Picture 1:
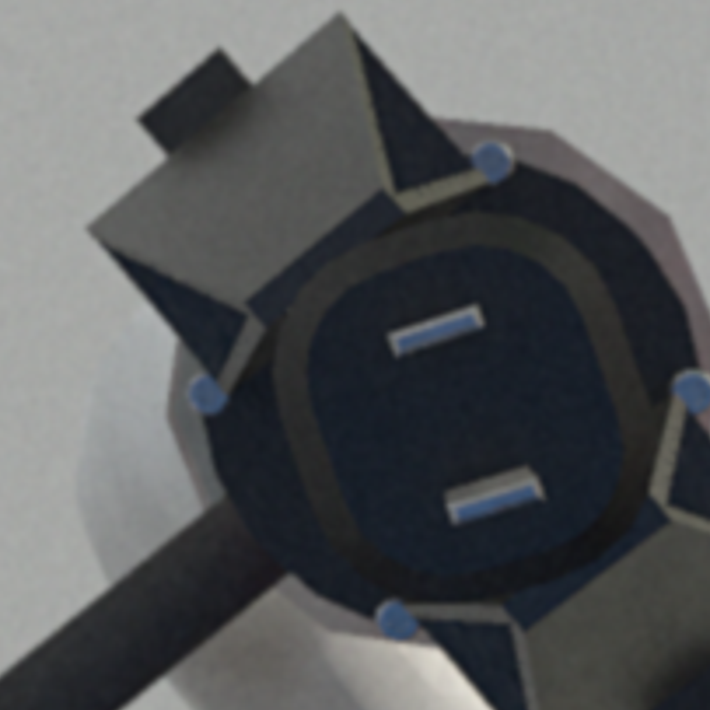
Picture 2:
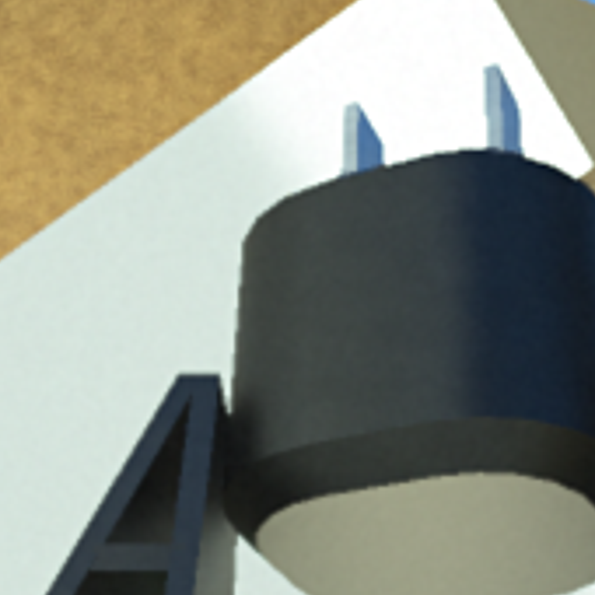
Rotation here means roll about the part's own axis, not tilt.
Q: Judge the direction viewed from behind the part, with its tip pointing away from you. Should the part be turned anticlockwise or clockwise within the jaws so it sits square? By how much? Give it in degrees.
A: clockwise, 21°
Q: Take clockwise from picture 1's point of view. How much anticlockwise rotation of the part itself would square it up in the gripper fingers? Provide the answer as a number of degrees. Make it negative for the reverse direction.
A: 21
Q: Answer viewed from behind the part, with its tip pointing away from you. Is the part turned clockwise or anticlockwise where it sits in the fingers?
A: anticlockwise
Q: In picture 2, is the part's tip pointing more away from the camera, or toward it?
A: away
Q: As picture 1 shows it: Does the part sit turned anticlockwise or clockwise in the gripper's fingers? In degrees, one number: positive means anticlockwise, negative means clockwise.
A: -21
